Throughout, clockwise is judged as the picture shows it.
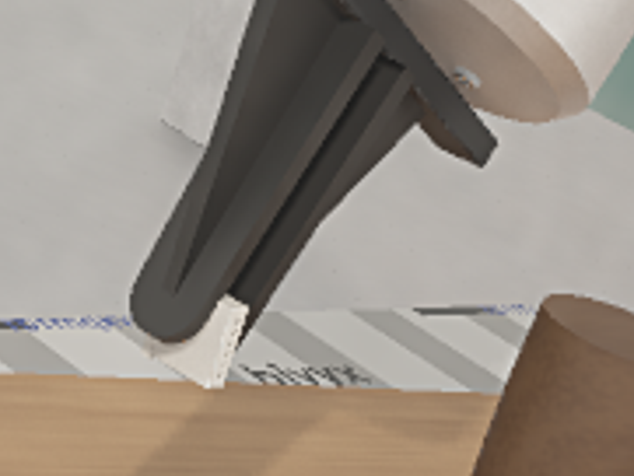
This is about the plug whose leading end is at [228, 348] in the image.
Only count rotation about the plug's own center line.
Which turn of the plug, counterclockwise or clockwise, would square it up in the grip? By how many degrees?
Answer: 24° clockwise
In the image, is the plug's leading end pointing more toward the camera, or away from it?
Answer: Toward
